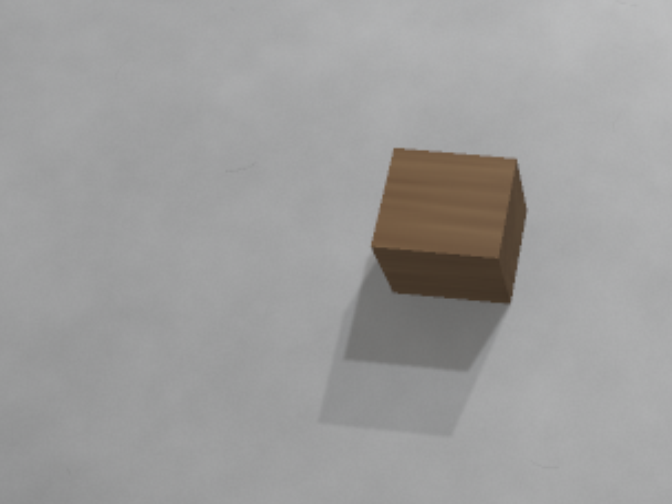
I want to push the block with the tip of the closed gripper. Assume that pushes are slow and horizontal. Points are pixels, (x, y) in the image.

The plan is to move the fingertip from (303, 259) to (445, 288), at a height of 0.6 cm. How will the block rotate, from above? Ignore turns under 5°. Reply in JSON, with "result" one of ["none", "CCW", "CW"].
{"result": "CCW"}

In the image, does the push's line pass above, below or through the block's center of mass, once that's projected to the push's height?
Below it

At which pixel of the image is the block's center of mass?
(453, 227)
